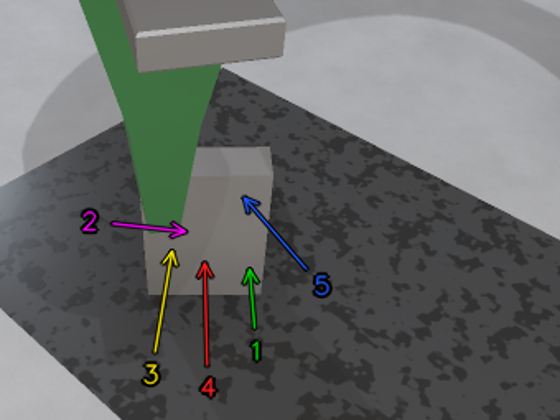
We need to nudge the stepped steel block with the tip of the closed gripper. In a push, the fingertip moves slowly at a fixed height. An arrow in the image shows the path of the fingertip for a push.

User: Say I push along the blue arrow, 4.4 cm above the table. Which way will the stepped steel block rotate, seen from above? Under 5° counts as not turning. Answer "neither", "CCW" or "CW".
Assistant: CCW
